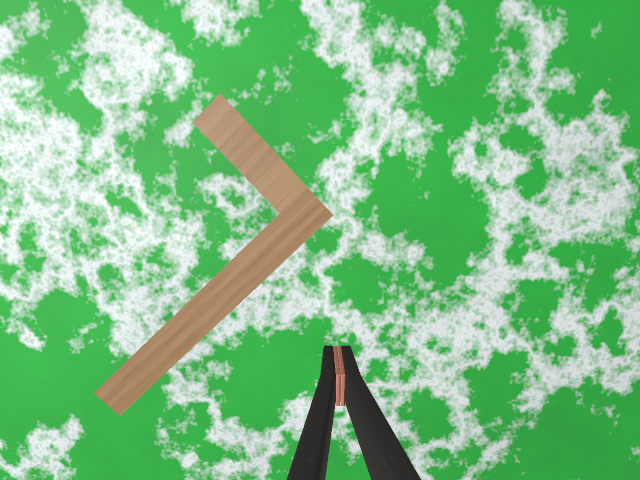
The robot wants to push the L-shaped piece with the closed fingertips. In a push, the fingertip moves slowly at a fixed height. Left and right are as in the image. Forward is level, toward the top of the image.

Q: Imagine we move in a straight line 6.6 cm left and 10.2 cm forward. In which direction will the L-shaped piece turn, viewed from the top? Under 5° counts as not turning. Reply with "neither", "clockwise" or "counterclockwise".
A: counterclockwise

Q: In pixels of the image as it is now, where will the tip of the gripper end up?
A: (212, 177)
